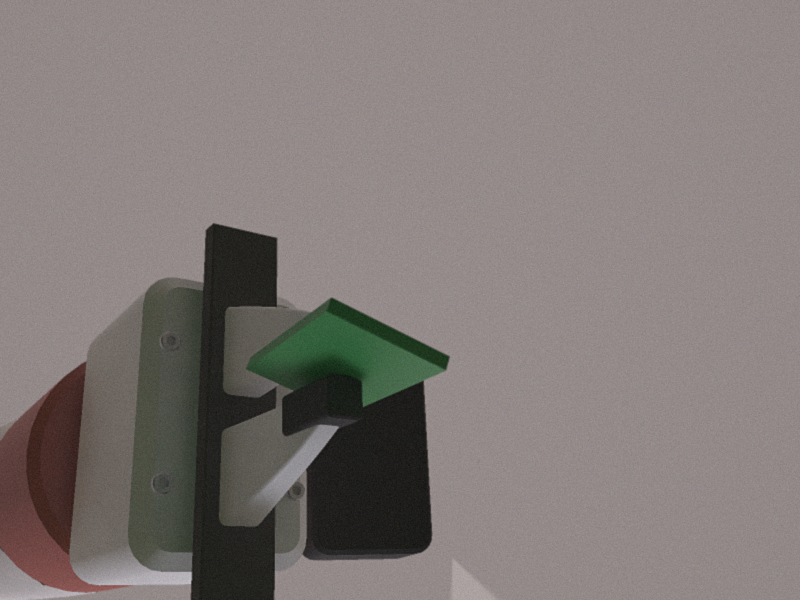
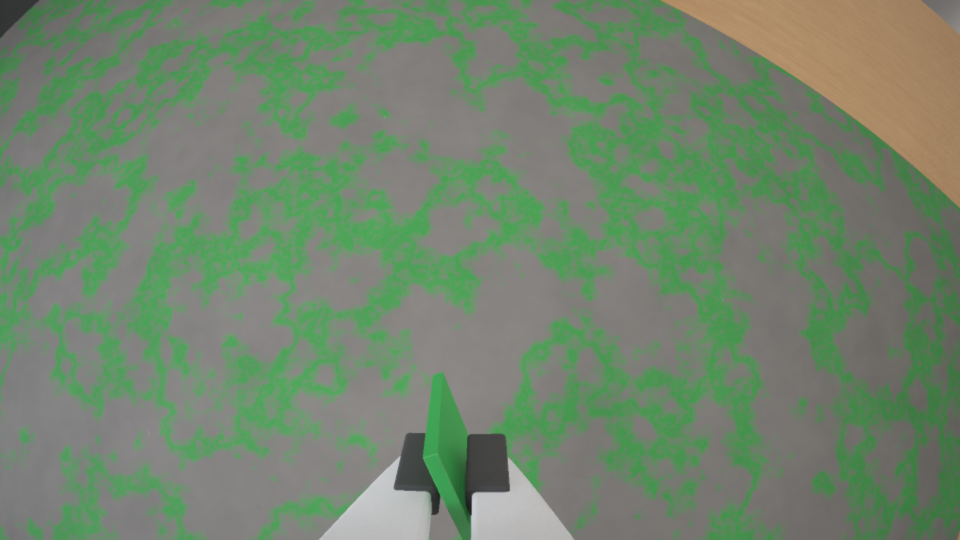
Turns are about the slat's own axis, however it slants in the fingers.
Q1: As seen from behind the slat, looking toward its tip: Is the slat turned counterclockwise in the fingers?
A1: Yes
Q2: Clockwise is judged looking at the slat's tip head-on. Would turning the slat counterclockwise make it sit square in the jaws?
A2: Yes
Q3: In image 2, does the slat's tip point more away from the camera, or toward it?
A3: Away
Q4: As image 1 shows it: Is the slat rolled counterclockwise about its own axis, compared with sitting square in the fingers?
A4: No
